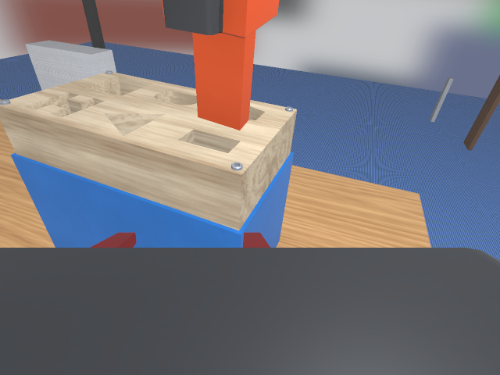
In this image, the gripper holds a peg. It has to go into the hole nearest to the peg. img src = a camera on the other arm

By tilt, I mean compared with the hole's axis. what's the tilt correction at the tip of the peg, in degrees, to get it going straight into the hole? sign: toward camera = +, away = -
+10°
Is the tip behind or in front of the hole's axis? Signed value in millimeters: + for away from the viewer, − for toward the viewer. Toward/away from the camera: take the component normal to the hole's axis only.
16.7
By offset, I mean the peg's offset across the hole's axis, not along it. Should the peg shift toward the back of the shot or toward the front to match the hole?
Toward the front
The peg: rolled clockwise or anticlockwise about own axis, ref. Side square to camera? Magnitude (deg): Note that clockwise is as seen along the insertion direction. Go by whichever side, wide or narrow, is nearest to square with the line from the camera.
27° clockwise
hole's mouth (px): (209, 140)
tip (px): (223, 118)
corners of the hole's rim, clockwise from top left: (177, 140), (193, 129), (240, 141), (228, 153)
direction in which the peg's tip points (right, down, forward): [-0.08, 0.70, 0.71]
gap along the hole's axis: 8.2 mm
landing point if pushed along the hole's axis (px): (223, 129)
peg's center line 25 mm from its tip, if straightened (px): (223, 81)
